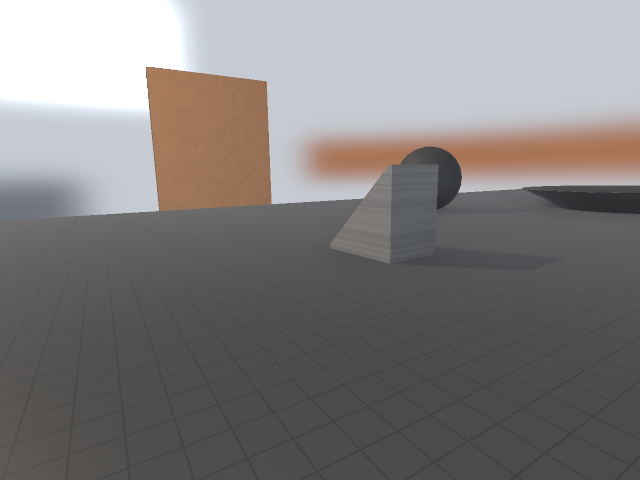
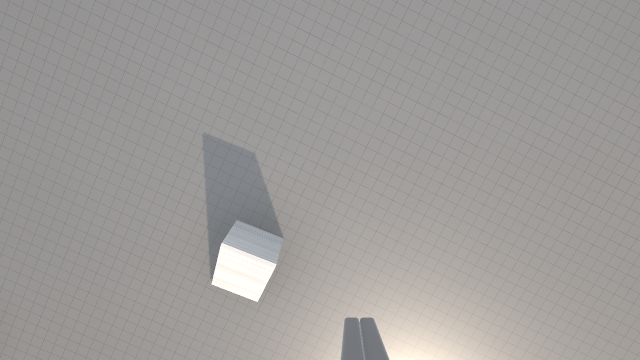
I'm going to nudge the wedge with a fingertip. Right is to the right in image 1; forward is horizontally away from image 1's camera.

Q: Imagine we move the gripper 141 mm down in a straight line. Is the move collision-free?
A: Yes.
